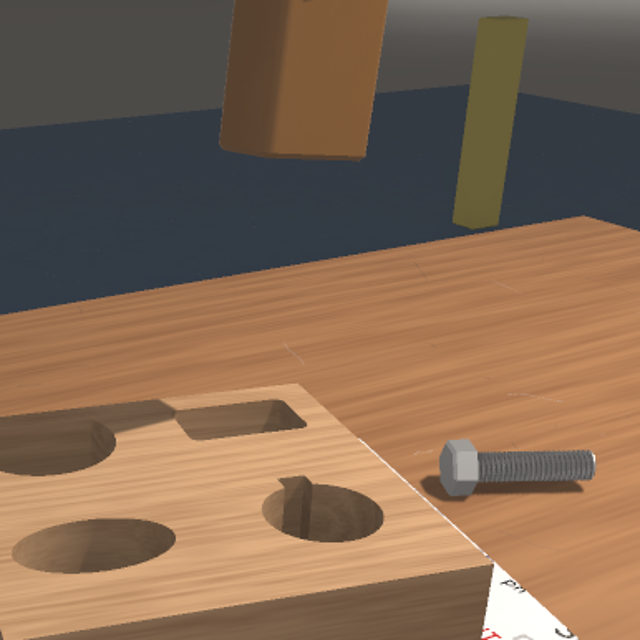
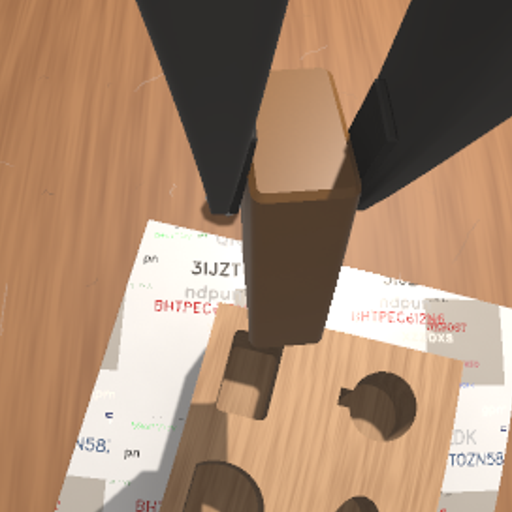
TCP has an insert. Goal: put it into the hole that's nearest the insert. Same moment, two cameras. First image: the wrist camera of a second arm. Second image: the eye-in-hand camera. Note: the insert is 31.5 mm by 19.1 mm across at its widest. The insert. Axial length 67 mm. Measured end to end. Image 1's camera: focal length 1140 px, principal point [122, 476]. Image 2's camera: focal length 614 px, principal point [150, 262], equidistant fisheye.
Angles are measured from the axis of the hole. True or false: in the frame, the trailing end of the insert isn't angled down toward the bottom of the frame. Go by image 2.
True

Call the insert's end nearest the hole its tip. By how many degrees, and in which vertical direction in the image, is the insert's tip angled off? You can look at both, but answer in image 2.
7.8° down

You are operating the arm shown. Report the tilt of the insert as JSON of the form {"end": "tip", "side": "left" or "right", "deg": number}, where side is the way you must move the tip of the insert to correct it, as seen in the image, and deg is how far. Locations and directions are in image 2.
{"end": "tip", "side": "left", "deg": 3.3}

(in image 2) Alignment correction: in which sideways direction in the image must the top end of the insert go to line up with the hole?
Right

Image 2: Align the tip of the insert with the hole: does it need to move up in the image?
no

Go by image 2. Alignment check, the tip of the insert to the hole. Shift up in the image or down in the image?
down

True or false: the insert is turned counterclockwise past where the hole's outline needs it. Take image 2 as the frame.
True

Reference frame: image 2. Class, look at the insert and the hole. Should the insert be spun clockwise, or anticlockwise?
clockwise
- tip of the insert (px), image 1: [291, 155]
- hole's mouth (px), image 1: [238, 419]
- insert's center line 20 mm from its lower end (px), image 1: [303, 65]
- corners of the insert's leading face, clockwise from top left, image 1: [221, 149], [313, 153], [361, 161], [267, 158]
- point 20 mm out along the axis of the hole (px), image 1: [242, 347]
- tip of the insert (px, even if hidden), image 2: [280, 293]
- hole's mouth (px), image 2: [250, 374]
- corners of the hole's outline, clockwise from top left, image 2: [235, 328], [285, 340], [265, 422], [213, 409]
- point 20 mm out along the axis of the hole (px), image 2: [254, 363]
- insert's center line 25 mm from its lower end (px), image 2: [285, 246]
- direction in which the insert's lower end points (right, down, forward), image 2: [0.14, 0.49, 0.86]
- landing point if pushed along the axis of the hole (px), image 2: [260, 350]
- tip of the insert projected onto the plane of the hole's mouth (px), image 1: [274, 416]

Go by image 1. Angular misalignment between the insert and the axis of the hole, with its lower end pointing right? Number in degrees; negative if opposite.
-3.9

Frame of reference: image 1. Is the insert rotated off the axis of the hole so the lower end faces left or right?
left
